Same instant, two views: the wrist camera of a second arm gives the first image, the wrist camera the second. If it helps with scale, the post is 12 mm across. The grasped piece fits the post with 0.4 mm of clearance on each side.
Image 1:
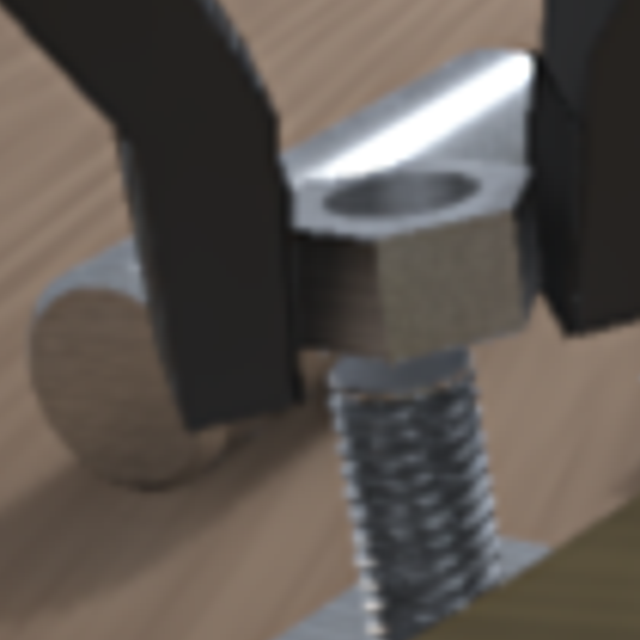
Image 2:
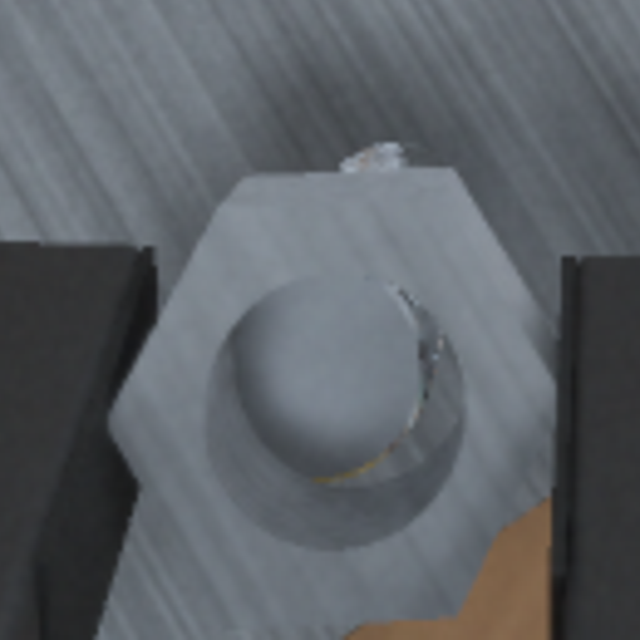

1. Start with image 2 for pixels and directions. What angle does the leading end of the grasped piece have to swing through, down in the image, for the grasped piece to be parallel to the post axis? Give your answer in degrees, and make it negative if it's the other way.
-1
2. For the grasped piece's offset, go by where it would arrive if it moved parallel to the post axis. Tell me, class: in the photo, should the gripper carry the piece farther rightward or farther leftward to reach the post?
It should carry it farther leftward.
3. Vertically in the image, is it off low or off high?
High
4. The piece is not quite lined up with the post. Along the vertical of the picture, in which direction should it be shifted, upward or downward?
Downward
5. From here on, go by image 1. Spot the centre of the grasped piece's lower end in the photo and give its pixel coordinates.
(416, 316)
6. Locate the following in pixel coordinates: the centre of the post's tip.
(400, 363)
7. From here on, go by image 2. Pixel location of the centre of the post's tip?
(320, 371)
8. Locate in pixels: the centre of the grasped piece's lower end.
(354, 359)
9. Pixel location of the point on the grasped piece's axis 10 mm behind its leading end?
(335, 409)
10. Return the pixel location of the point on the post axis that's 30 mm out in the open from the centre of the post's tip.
(224, 563)
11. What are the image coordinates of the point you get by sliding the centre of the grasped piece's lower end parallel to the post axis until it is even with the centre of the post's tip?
(360, 344)
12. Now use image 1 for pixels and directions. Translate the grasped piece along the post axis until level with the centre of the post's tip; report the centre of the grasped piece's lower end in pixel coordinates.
(421, 351)
